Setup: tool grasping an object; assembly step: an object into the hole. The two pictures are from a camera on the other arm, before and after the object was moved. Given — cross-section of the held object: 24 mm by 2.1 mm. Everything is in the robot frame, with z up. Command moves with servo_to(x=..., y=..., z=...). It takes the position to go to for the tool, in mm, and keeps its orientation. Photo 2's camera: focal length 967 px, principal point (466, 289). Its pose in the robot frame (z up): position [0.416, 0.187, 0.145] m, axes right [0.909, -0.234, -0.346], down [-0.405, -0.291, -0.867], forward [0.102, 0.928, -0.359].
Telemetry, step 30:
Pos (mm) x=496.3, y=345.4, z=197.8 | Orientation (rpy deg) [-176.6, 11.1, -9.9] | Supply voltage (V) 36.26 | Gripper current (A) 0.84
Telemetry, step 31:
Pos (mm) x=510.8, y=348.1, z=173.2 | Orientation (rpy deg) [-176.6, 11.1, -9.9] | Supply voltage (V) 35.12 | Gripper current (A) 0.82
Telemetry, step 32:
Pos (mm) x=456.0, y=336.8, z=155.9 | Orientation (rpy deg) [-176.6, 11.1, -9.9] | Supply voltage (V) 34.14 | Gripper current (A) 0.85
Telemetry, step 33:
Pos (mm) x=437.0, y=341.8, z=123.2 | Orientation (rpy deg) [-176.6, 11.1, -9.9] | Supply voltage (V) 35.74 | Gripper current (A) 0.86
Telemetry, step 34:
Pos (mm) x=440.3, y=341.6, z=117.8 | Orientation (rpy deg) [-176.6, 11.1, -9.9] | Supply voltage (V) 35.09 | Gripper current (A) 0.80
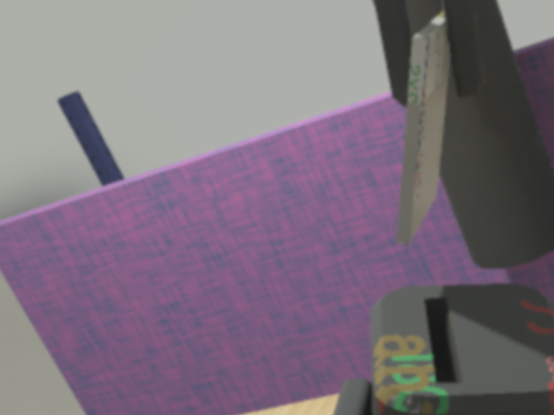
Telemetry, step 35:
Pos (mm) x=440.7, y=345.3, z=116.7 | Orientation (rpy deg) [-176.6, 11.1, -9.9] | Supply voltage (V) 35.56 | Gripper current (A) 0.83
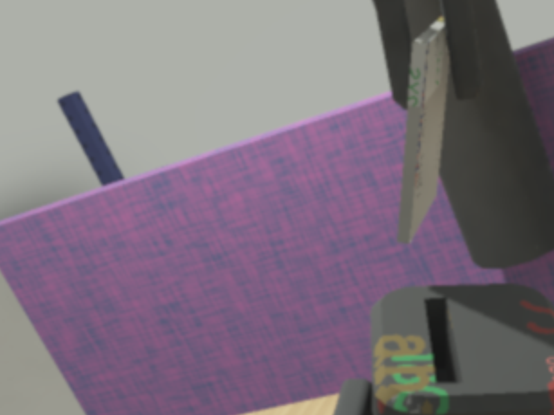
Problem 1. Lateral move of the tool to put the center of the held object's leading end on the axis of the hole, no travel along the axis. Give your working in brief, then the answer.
Now at x=440.7, y=345.3, z=116.7
Move by x=-4.4, y=-32.8, z=-3.5
x: 440.7 - 4.4 = 436.3
y: 345.3 - 32.8 = 312.5
z: 116.7 - 3.5 = 113.2
=> servo_to(x=436.3, y=312.5, z=113.2)
